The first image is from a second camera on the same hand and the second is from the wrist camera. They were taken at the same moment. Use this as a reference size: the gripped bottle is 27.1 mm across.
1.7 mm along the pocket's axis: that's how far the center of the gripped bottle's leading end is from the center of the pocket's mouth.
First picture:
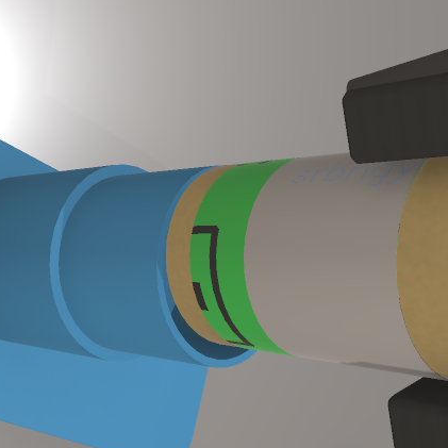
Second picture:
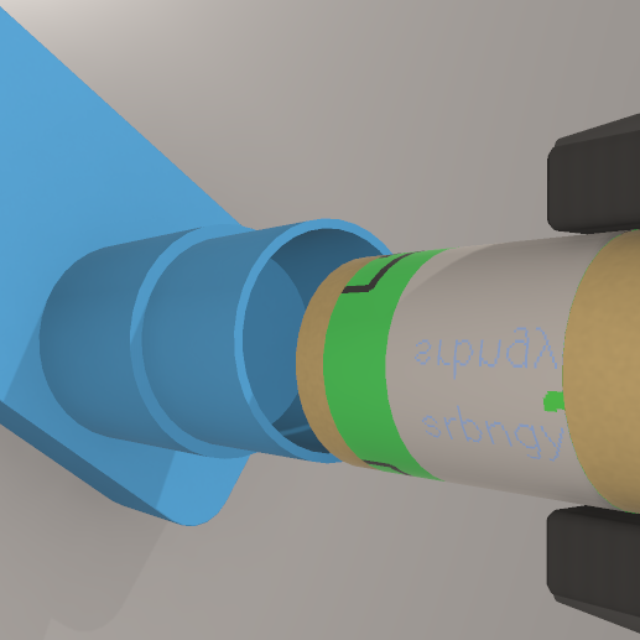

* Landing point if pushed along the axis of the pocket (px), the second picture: (351, 361)
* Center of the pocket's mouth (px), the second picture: (333, 340)
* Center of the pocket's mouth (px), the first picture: (226, 266)
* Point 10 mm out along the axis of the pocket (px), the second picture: (393, 340)
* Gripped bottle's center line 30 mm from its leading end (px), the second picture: (600, 369)
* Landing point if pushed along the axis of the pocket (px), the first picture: (211, 254)
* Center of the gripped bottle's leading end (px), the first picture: (220, 254)

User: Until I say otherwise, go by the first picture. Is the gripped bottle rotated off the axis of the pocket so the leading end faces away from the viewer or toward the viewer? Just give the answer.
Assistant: Away

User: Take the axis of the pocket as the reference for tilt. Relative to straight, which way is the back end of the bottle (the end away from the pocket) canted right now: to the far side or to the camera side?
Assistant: Camera side

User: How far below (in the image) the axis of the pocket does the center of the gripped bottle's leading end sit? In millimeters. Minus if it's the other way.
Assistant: -1.8

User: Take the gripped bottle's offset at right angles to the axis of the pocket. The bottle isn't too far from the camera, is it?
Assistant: No, it isn't.

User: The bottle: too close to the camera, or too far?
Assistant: Too close
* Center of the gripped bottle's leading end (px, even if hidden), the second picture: (361, 361)
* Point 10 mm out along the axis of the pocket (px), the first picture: (285, 268)
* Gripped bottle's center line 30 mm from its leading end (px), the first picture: (427, 260)

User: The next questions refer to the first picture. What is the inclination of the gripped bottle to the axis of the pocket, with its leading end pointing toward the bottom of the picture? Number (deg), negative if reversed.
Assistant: -1
